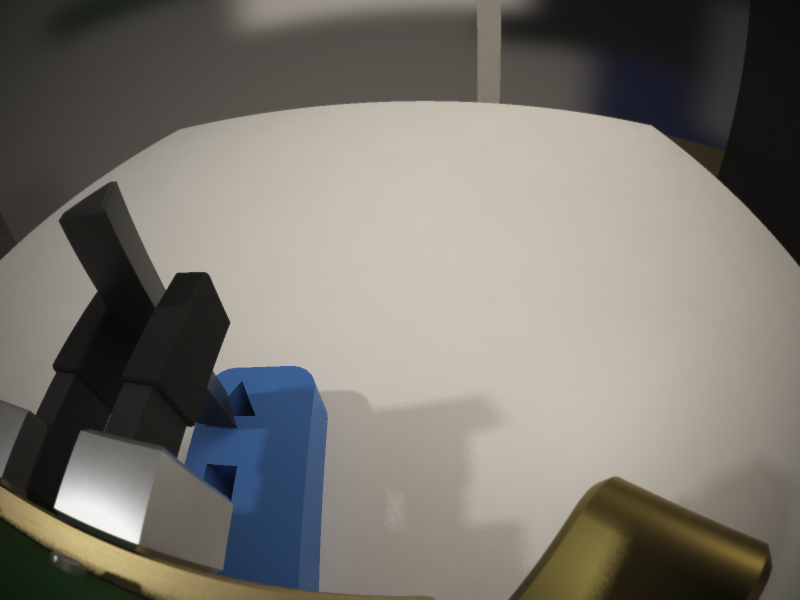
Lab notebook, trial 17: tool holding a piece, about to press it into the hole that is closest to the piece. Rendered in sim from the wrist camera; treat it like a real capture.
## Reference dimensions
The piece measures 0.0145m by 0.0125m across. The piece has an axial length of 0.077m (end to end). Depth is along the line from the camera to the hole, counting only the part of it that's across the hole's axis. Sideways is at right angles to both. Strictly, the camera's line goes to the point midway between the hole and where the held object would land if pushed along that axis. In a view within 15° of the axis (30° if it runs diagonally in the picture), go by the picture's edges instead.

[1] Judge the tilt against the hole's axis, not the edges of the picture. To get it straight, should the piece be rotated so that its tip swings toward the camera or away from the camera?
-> Toward the camera
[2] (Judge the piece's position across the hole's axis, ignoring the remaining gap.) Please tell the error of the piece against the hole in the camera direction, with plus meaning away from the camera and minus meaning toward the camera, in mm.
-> -1 mm
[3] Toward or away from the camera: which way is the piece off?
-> Toward the camera
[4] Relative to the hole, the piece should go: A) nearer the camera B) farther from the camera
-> B
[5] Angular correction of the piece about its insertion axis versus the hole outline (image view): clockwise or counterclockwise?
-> counterclockwise
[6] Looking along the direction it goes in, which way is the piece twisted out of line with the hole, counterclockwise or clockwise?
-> It's twisted 3° clockwise out of line.
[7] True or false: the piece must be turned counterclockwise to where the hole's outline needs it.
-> True
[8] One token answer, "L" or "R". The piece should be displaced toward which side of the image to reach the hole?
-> R
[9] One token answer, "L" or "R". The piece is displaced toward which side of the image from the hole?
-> L
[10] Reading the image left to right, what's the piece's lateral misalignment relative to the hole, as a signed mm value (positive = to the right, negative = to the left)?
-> -6 mm
